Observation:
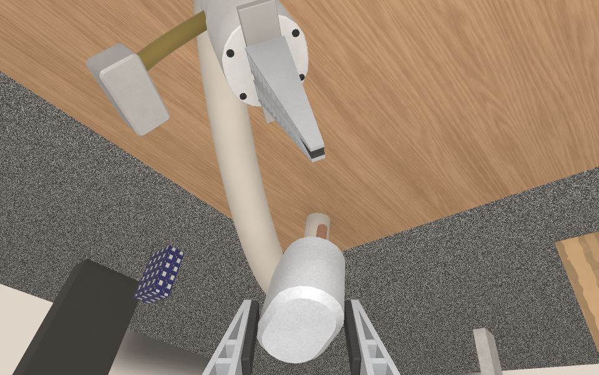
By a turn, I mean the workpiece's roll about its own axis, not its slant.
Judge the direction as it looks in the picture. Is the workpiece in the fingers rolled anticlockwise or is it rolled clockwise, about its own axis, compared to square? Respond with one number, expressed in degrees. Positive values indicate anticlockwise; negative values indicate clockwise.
-27
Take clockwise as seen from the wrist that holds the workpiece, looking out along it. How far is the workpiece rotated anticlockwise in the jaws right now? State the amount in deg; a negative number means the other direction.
-27
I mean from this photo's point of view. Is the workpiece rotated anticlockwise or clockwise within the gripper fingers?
Clockwise
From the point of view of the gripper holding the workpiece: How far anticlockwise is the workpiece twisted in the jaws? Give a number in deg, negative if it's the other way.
-27
